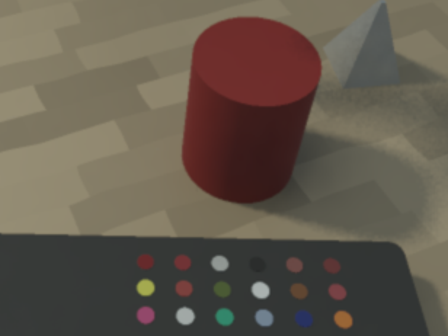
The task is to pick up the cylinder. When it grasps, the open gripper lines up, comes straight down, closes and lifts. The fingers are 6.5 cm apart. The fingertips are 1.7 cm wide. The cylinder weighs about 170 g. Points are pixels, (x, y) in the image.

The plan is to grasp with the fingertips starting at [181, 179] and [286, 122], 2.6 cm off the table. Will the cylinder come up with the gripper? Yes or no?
No
